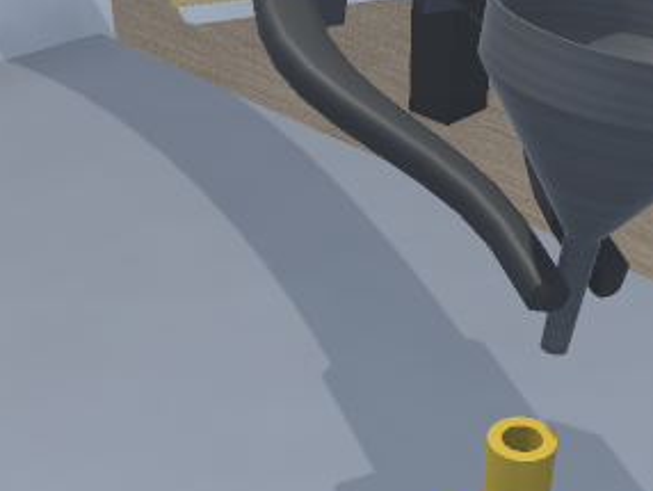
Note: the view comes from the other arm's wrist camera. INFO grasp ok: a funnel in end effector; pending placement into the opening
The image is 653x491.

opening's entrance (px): (522, 438)
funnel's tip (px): (553, 347)
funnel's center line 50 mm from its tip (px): (617, 102)
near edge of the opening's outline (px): (520, 451)
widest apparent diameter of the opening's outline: 42 px
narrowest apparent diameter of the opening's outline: 26 px
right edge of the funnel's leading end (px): (567, 350)
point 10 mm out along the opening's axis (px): (526, 399)
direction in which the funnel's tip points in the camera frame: [-0.15, 0.80, 0.59]
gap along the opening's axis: 20 mm
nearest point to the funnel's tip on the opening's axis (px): (531, 358)
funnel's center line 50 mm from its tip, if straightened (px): (584, 104)
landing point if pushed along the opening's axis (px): (543, 427)
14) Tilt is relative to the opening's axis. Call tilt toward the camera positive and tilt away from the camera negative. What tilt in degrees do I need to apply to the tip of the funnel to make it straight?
-3°
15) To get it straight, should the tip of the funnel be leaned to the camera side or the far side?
Lean it 3° to the far side.
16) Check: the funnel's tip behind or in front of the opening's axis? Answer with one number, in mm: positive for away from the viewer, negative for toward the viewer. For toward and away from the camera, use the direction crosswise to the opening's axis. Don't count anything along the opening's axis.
5
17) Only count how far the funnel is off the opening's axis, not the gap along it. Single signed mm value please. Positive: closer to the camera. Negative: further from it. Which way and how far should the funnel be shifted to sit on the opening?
5
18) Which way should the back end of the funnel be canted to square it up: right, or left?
It should be canted left.
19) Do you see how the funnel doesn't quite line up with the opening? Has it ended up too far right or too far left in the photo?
It's ended up too far right.
